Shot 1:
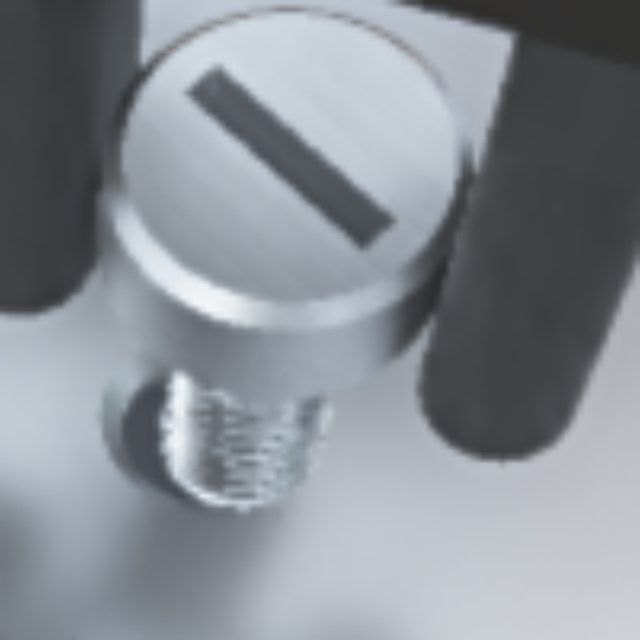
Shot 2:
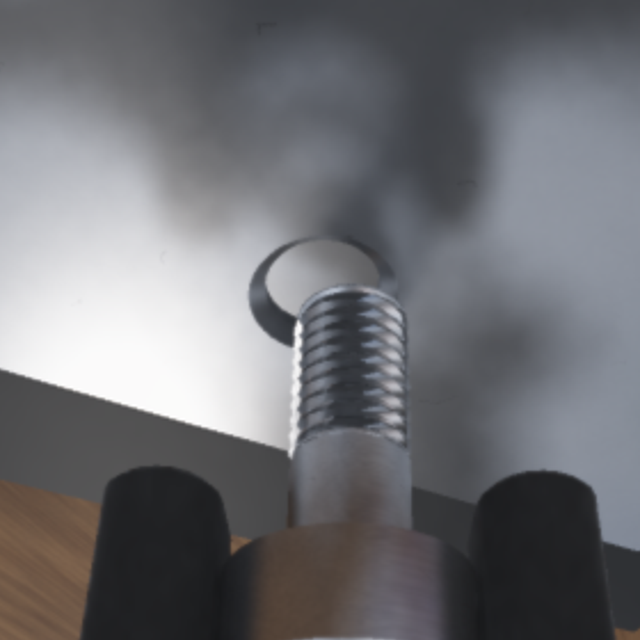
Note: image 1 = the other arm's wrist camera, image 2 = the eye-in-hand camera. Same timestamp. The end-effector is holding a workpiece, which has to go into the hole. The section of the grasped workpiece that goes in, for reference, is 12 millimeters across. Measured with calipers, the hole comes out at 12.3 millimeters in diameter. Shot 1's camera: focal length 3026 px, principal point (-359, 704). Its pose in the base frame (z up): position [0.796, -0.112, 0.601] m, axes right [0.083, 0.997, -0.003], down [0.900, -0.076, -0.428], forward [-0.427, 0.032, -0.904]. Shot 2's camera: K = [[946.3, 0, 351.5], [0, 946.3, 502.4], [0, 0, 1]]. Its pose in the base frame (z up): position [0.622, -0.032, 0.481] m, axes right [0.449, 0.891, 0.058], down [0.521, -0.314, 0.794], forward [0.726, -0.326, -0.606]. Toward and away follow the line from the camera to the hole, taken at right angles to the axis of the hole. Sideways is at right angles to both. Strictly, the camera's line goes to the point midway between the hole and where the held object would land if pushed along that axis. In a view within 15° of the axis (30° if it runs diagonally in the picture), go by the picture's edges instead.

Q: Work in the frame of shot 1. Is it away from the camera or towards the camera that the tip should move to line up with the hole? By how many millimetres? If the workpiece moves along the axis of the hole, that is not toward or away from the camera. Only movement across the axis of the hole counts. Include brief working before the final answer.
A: Shot 1: tip at (240, 440), hole at (205, 423)
Shot 2: tip at (352, 319), hole at (323, 297)
Let g be the gap along the axis, d the offset away from shot 1's camera, and s the offset to the right in shot 1
s ≈ 2.9 mm
In shot 1 it looks -0.5 mm out along the axis: 0.53 g + 0.85 d - 0.01 s = -0.5
In shot 2 it looks 2.4 mm out along the axis: 0.65 g - 0.76 d = 2.4
Solving: g = 1.8 mm, d = -1.7 mm
=> 1.7 mm away

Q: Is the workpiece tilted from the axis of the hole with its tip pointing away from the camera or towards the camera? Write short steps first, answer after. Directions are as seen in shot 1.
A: Tip at (240, 440)
30 mm back along its center line: (273, 247)
If it were straight, that would be at (320, 209)
The difference has a component of 47.6 px towards the camera
At about 12.59 px/mm, that's 47.6 / 12.59 = 3.8 mm
Its tail end leans asin(3.8 / 30) = 7° that way, so its tip points away from the camera
=> Away
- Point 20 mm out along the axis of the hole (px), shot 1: (253, 276)
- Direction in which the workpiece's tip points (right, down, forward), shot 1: [0.11, 0.34, 0.93]
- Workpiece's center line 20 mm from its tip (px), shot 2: (350, 480)
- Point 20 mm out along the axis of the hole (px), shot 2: (332, 440)
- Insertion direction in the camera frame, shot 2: [-0.06, -0.79, 0.61]
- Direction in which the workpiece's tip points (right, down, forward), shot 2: [0.01, -0.87, 0.50]
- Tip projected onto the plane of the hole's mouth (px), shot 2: (351, 308)
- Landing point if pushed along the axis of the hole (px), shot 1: (236, 452)

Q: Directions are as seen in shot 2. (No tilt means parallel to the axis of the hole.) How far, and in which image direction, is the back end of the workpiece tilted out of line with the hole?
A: 4° to the left

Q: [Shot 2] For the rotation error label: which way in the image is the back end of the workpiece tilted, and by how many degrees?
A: Left, 4°
